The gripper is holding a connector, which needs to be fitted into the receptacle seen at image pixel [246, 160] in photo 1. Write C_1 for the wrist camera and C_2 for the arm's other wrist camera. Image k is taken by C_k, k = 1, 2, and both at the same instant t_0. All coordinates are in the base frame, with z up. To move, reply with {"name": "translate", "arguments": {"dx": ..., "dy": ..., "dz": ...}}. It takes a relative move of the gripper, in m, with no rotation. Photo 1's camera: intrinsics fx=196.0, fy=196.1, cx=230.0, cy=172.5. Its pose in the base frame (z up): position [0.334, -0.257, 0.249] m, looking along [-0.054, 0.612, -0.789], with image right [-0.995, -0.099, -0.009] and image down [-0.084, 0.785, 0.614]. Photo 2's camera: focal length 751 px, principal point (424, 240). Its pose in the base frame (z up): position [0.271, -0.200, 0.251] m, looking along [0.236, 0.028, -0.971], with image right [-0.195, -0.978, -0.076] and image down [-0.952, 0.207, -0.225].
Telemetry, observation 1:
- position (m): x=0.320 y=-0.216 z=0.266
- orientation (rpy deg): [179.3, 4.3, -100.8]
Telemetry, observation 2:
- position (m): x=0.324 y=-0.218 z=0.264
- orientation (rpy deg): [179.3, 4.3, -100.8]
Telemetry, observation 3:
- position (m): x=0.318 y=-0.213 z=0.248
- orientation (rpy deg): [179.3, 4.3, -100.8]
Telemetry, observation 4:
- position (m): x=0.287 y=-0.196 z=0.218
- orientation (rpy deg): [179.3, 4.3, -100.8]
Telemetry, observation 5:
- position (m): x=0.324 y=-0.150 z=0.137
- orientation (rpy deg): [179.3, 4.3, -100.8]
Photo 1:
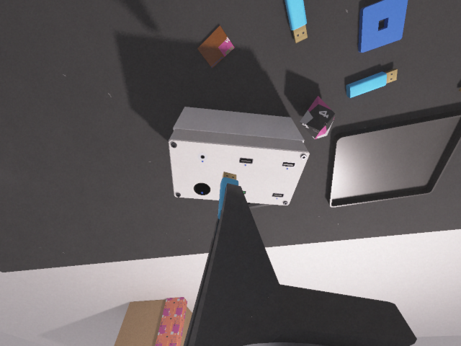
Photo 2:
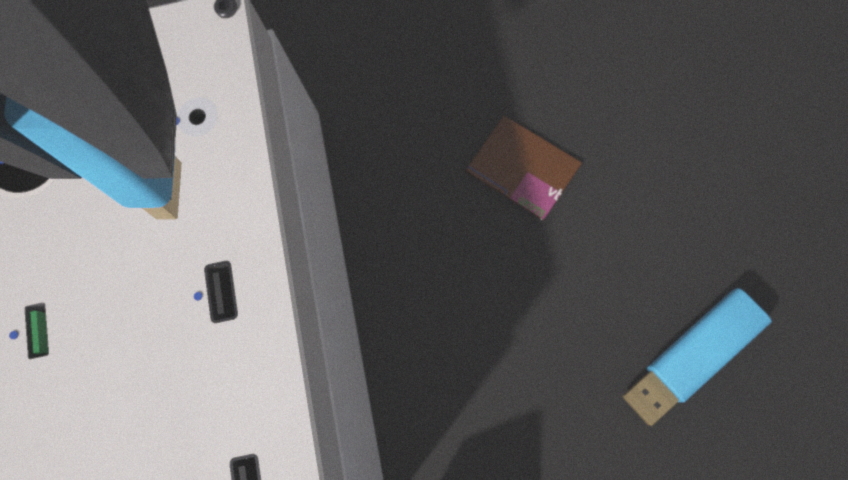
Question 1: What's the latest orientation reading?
[179.3, 4.3, -100.8]

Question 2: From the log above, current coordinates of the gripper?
x=0.324 y=-0.150 z=0.137

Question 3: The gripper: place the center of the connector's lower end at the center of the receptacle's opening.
{"name": "translate", "arguments": {"dx": -0.017, "dy": 0.000, "dz": -0.026}}

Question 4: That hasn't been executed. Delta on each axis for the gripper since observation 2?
x=0.000 y=0.068 z=-0.127
